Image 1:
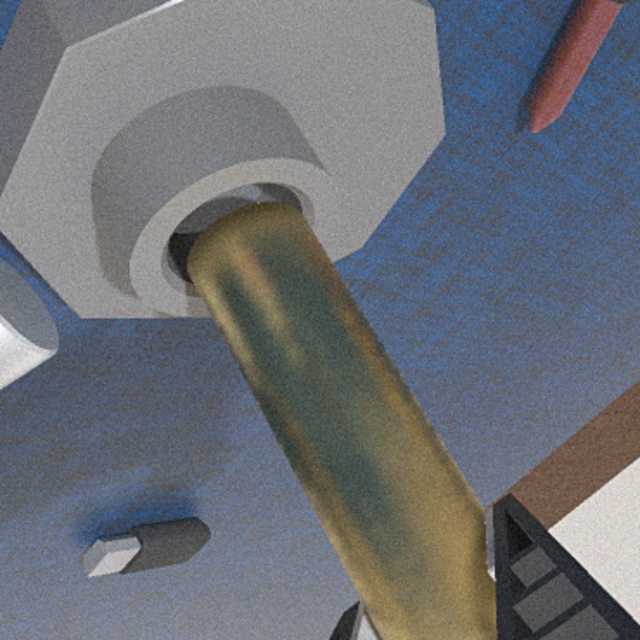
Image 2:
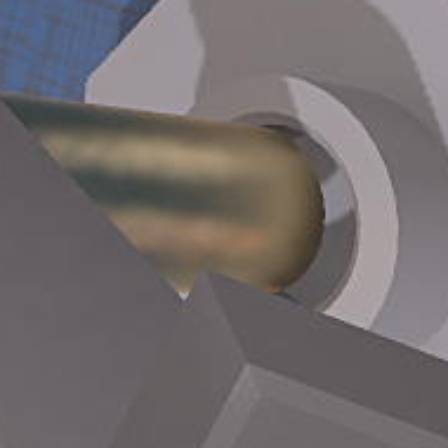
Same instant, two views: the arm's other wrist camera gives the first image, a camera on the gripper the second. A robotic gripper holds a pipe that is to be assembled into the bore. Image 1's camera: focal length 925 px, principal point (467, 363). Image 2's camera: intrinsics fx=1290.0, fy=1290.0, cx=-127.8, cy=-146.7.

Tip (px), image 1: (248, 248)
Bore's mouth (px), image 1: (240, 242)
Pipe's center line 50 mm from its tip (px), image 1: (355, 434)
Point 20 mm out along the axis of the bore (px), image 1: (281, 313)
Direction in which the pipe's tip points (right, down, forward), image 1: [-0.50, -0.77, 0.38]
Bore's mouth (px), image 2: (265, 217)
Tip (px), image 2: (252, 208)
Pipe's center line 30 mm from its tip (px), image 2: (135, 200)
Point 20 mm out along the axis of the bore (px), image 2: (188, 213)
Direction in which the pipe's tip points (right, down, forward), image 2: [0.78, 0.21, 0.59]
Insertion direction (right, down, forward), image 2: [0.78, 0.20, 0.59]
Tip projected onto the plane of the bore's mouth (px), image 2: (253, 208)
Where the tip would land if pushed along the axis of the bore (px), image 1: (248, 247)

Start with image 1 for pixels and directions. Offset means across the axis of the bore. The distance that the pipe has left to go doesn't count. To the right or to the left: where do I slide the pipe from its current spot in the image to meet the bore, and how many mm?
To the left, 0.9 mm

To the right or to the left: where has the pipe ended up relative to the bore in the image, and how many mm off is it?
To the right, 0.9 mm

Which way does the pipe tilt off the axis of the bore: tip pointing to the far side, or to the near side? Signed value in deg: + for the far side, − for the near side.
0

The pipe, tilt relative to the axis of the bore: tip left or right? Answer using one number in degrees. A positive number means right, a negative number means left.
1

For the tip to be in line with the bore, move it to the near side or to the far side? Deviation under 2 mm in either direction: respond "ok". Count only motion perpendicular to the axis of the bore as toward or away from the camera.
Near side
